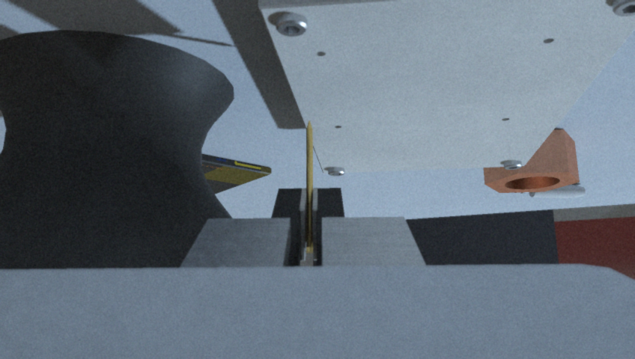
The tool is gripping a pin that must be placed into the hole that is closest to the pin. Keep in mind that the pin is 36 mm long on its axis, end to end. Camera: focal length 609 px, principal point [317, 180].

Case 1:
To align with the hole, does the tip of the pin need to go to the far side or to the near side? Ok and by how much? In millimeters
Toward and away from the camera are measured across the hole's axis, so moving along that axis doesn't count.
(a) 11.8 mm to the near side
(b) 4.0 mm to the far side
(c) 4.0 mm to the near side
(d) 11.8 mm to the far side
d
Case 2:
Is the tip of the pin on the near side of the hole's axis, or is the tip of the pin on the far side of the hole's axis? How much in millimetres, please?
near side, 11.8 mm
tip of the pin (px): [309, 120]
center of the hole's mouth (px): [337, 126]
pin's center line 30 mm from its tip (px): [310, 229]
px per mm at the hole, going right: 3.4
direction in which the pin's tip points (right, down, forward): [-0.01, -0.97, 0.25]
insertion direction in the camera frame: [-0.01, -0.97, 0.25]
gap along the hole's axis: 2.2 mm
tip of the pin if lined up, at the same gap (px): [338, 134]
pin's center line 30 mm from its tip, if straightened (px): [309, 229]
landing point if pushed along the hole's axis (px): [309, 112]
